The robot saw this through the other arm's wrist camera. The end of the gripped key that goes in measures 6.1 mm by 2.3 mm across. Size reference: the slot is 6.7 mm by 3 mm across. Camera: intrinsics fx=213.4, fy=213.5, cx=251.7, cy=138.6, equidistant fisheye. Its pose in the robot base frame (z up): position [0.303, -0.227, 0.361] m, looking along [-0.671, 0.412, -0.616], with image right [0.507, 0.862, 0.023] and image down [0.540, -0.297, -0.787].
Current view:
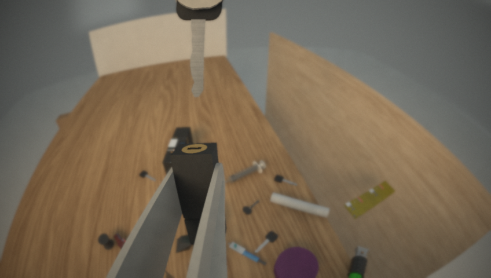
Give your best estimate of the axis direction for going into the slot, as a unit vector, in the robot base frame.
[0.33, -0.13, -0.94]
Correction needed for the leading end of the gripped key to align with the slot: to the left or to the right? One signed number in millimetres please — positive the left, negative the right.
3.4
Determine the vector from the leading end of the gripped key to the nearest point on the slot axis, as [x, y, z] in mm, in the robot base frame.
[-0.8, -3.3, 0.2]
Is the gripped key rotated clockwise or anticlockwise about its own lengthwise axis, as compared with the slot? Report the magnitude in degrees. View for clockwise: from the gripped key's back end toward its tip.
Unclear from this view: somewhere between 6° anticlockwise and 41° anticlockwise. I'd look again from closer, or from another side.
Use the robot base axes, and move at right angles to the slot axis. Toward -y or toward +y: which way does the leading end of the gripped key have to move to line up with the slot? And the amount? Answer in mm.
-y, 3.3 mm
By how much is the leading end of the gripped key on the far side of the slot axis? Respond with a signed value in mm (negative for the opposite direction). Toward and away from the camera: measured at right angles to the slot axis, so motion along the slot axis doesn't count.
0.0
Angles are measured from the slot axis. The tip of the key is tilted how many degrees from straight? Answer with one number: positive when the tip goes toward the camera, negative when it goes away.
-4°
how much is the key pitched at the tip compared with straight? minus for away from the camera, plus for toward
-4°
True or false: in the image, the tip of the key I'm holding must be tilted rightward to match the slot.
True
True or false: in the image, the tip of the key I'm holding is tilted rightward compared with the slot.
False
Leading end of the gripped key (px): [196, 96]
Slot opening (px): [194, 148]
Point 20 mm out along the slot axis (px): [189, 105]
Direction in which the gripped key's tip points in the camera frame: [-0.05, 0.94, 0.35]
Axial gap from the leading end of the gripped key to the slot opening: 23.7 mm
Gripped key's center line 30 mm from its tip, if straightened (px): [192, 29]
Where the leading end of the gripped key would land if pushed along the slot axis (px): [201, 147]
